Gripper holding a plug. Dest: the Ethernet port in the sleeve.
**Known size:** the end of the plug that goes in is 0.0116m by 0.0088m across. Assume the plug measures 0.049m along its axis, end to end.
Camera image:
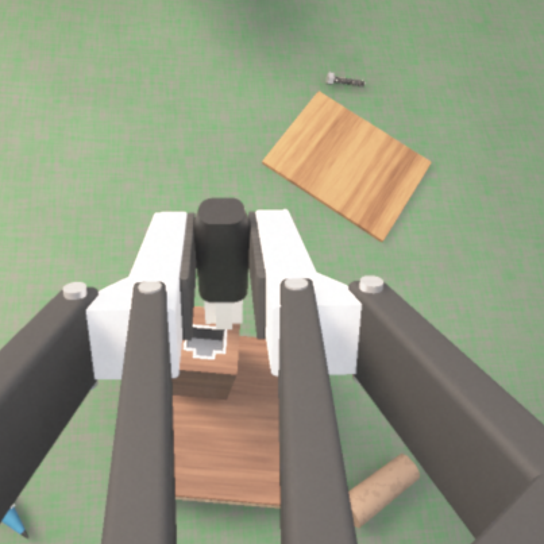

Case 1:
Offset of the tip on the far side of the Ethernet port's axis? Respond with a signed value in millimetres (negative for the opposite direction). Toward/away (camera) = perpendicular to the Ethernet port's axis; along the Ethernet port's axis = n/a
+7

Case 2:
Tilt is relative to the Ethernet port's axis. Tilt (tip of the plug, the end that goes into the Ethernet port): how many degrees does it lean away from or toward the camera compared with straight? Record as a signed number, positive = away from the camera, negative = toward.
-15°

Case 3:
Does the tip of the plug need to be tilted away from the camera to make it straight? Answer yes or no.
yes

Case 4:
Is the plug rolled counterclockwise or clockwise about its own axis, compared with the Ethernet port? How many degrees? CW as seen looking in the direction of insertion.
5° counterclockwise

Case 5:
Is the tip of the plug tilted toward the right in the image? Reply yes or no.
yes
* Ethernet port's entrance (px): [205, 338]
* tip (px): [223, 314]
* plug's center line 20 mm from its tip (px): [222, 278]
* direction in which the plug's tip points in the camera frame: [0.02, 0.66, 0.75]

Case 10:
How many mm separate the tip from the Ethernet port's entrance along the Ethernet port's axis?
Can't tell exactly when looking along the axis: probably 0 to 15 mm. A side view would help.
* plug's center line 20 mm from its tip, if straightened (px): [227, 294]
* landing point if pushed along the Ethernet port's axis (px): [222, 322]
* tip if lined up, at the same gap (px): [206, 332]
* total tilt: 16°
